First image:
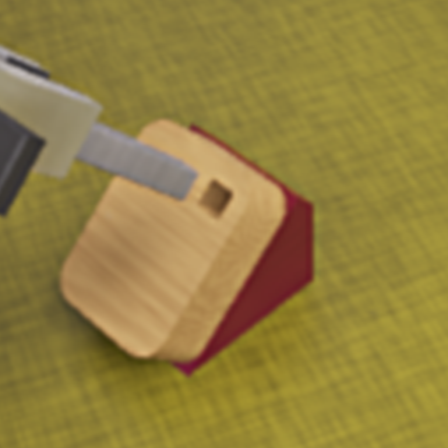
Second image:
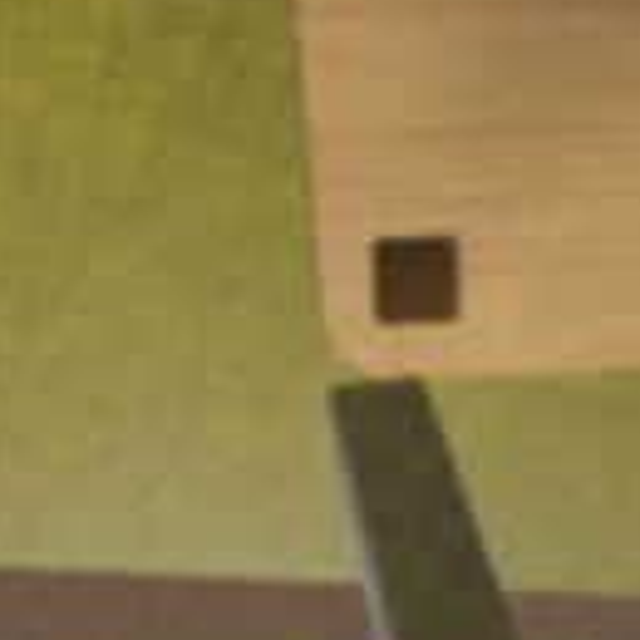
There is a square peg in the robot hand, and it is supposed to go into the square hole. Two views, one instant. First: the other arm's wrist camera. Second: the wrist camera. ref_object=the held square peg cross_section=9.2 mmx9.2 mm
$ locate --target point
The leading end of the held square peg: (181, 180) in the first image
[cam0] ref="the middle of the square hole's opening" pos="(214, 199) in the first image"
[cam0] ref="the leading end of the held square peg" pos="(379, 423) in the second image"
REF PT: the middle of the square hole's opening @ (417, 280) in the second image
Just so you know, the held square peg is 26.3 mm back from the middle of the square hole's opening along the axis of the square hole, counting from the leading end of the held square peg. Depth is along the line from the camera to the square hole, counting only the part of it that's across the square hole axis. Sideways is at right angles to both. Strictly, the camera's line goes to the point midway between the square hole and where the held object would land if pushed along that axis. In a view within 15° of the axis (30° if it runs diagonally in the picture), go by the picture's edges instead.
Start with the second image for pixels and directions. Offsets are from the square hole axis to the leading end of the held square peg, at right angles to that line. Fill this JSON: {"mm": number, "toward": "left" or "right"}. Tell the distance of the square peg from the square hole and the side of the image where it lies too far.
{"mm": 5.4, "toward": "left"}

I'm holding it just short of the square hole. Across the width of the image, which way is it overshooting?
To the left.

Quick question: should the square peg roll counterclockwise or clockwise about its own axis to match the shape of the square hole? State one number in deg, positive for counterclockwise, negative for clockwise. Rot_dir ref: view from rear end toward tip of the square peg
-1

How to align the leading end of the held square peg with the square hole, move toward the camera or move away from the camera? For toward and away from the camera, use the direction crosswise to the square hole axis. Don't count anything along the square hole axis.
toward

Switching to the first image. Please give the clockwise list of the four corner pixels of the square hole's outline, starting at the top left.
(212, 177), (234, 193), (217, 221), (195, 205)

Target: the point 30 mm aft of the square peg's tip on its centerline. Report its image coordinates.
(106, 149)

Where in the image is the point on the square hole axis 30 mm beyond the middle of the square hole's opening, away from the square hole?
(155, 176)

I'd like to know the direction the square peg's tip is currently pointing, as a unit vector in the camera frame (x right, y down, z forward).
[0.55, 0.17, 0.82]

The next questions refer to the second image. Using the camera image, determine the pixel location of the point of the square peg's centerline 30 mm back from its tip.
(431, 599)

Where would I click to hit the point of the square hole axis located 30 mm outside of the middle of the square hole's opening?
(436, 412)

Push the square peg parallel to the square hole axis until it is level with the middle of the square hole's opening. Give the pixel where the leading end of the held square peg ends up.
(369, 307)

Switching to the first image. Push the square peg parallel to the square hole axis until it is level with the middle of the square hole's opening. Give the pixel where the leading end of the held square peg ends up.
(232, 200)

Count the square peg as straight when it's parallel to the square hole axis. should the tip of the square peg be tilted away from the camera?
yes
